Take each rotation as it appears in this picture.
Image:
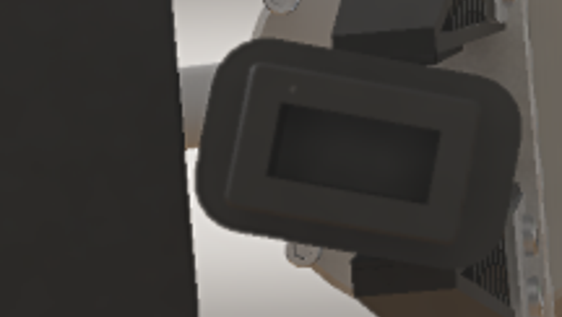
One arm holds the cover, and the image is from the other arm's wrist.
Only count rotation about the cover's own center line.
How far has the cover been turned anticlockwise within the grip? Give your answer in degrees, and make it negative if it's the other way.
-16
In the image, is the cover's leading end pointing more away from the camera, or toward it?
Toward
